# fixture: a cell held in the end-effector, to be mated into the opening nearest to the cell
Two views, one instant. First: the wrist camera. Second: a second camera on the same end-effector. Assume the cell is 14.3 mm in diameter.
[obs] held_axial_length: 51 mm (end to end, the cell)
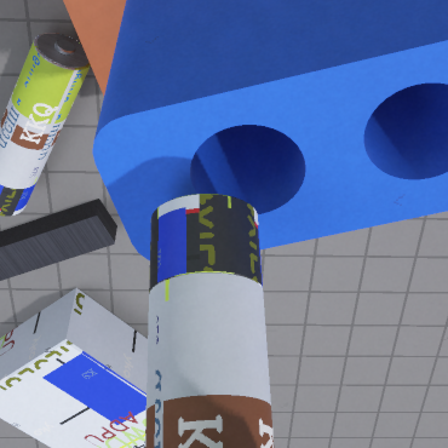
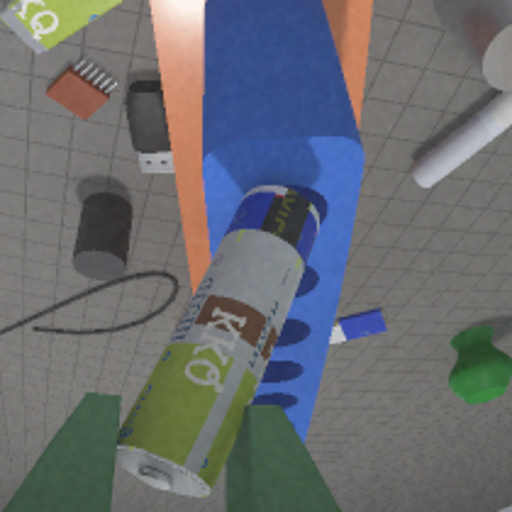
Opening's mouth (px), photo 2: (286, 213)

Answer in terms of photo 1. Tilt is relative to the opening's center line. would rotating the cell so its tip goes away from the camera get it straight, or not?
yes

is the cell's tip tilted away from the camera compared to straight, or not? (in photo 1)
no
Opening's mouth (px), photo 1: (247, 172)

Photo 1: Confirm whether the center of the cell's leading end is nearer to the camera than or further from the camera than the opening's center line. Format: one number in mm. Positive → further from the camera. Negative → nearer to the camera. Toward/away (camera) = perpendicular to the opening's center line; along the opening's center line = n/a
+3.1

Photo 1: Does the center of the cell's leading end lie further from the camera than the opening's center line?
Yes
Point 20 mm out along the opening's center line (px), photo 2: (294, 304)
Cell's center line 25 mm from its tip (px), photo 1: (209, 416)

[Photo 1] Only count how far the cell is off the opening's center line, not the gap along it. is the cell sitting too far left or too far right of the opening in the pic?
too far left

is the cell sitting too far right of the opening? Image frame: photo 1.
no
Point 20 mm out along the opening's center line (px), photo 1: (255, 281)
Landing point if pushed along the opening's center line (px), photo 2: (278, 190)
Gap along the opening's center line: 5.4 mm
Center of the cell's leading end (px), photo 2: (280, 214)
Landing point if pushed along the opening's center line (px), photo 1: (204, 190)
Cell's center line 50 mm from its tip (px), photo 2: (157, 474)
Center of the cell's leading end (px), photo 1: (204, 216)
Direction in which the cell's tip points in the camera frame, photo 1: [-0.04, -0.80, 0.59]
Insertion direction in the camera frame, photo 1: [-0.02, -0.53, 0.85]

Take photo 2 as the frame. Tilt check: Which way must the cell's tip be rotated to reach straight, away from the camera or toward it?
The tip must be rotated 7° toward the camera.

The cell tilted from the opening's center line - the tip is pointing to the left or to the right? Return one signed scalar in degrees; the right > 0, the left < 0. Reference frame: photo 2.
+21

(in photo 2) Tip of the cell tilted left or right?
Right

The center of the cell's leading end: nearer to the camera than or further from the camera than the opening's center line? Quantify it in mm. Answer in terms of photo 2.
Nearer, 6.8 mm

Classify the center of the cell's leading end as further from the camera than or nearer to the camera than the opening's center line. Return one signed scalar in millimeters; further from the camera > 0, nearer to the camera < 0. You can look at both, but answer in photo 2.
-6.8
